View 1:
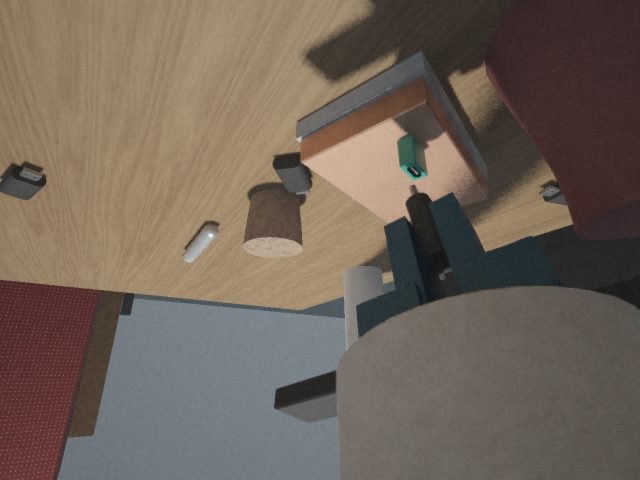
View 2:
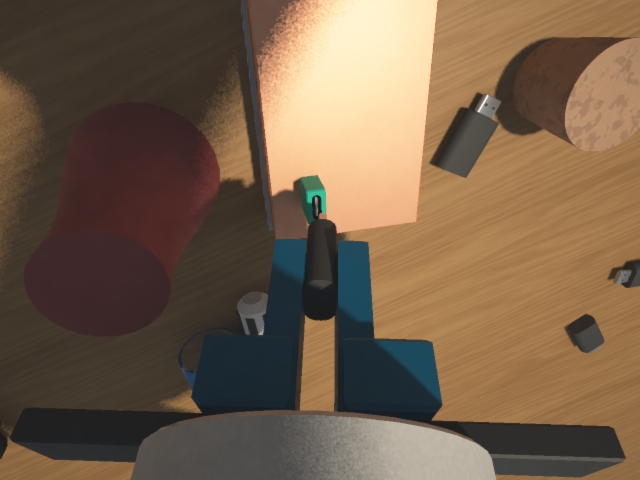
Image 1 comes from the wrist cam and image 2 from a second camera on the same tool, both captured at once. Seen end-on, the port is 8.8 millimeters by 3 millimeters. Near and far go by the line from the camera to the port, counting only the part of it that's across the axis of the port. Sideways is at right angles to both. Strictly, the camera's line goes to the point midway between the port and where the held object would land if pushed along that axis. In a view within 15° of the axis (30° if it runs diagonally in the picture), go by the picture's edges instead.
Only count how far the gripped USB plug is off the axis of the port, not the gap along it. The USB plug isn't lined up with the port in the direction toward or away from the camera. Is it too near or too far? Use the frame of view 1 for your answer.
Too near
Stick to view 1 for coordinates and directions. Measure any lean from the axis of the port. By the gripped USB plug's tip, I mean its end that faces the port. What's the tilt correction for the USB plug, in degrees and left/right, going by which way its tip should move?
9.7° right
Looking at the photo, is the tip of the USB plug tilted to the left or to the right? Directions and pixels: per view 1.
To the left.
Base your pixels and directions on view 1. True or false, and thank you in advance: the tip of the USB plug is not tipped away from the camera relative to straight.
False
